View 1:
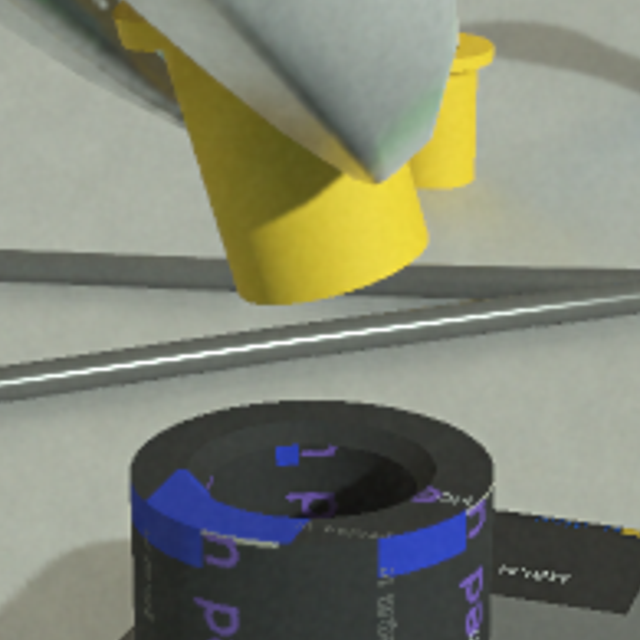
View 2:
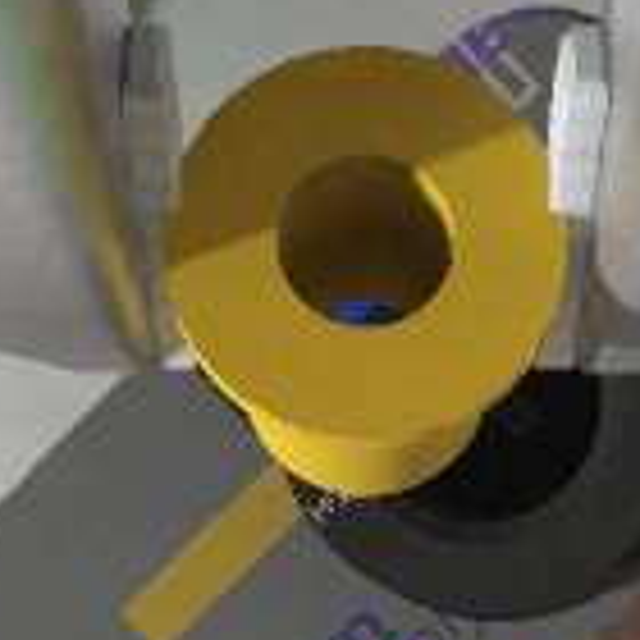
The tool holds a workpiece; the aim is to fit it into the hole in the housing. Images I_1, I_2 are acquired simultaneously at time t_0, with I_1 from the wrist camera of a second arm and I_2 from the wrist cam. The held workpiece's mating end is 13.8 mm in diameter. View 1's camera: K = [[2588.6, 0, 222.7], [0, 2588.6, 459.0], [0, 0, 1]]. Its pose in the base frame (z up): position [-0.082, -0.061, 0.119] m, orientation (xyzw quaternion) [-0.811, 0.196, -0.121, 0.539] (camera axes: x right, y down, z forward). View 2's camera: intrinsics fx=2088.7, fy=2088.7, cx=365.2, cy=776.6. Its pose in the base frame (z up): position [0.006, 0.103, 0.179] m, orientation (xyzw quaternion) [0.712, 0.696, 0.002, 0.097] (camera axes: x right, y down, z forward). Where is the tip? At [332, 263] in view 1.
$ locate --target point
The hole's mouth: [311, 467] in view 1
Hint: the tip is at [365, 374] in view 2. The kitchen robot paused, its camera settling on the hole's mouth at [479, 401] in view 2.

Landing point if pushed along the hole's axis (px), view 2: [401, 388]
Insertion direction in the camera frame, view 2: [0.13, -0.14, 0.98]
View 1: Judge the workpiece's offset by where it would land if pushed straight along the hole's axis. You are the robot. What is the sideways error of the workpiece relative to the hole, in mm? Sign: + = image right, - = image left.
+1.5 mm
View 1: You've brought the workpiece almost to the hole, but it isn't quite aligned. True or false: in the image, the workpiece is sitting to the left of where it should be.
False
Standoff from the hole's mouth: 17.4 mm
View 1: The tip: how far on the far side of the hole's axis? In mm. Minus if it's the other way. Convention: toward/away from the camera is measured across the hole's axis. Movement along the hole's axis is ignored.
-4.9
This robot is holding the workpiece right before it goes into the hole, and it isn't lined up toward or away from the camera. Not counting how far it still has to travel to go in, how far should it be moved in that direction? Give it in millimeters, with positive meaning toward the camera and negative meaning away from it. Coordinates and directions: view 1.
-4.9 mm
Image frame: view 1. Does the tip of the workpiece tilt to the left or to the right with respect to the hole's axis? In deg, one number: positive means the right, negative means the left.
16
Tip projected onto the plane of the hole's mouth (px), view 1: [332, 494]
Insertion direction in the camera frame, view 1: [0.01, 0.92, 0.39]
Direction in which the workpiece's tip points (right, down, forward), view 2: [0.00, 0.10, 0.99]
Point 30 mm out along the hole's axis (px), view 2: [432, 379]
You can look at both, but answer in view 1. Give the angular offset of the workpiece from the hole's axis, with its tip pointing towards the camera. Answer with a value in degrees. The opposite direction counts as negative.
0
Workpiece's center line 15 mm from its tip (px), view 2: [365, 285]
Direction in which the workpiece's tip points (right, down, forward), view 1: [0.29, 0.89, 0.36]
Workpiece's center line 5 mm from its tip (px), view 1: [313, 197]
